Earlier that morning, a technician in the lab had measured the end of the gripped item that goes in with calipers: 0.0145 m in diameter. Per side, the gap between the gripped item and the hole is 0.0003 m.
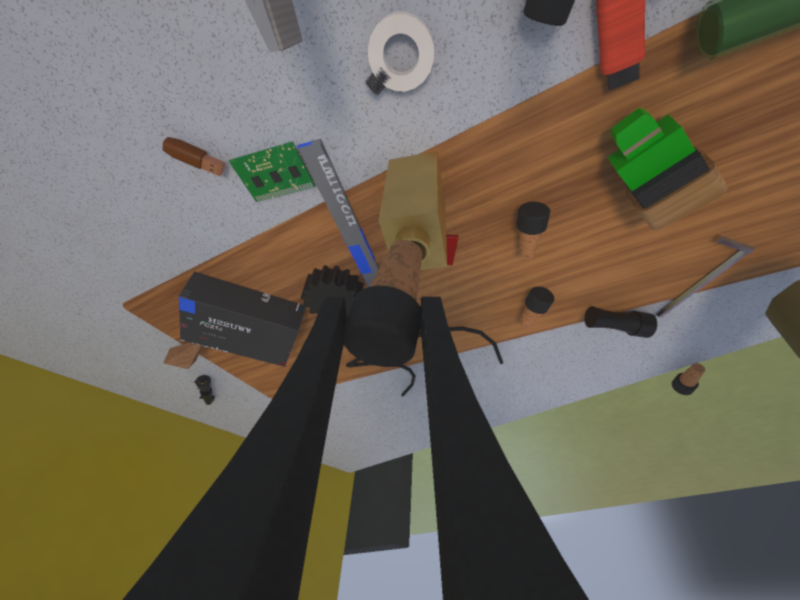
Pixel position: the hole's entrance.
(412, 252)
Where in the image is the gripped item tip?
(405, 253)
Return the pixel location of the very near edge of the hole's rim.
(412, 240)
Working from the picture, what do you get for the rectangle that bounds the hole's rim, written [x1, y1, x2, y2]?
[397, 240, 426, 263]
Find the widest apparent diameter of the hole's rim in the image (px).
29 px
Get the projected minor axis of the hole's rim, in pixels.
22 px
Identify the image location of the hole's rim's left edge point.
(397, 251)
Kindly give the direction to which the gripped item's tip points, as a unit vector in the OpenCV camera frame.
[0.20, -0.73, 0.65]
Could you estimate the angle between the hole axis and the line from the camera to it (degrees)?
40.4 degrees
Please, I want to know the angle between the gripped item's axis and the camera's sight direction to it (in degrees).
42.2 degrees
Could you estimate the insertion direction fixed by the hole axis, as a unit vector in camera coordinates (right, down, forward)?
[0.05, -0.74, 0.67]
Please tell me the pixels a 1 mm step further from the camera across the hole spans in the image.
1.5
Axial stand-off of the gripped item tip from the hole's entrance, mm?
53.3 mm
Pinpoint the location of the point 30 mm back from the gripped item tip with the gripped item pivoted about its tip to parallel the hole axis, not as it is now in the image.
(400, 323)
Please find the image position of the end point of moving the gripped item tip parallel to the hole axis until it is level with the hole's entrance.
(412, 172)
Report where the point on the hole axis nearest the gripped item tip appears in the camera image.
(407, 334)
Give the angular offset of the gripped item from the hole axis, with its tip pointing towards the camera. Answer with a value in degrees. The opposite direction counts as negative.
+0.7
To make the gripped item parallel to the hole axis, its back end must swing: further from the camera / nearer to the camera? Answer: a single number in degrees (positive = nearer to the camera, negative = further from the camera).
+0.7
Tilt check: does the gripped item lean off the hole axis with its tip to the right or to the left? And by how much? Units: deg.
Right, 8.5 degrees
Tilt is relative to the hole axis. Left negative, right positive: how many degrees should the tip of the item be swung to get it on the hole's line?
-8.5°
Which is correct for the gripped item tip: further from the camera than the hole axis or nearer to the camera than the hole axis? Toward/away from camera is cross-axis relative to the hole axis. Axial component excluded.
Nearer
